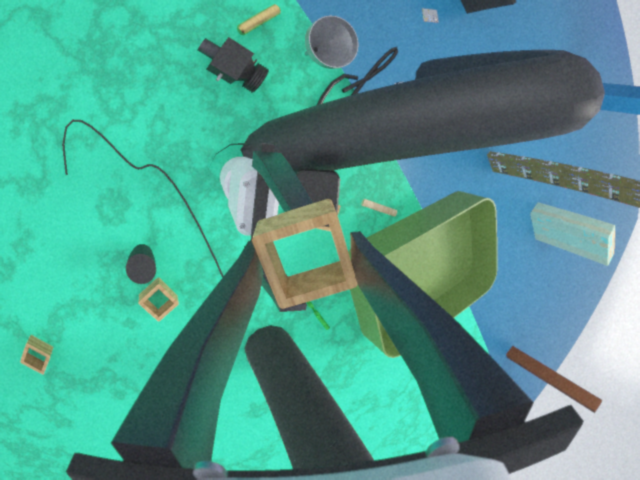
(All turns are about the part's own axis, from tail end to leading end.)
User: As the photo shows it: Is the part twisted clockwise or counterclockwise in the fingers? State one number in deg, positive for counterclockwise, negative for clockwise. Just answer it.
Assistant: 13.1
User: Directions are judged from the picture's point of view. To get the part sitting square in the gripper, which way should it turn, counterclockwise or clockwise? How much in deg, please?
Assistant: 13.1° clockwise
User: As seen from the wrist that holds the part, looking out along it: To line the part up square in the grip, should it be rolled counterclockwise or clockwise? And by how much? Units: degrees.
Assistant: 13.1° clockwise
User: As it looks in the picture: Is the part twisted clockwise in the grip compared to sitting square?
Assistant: no
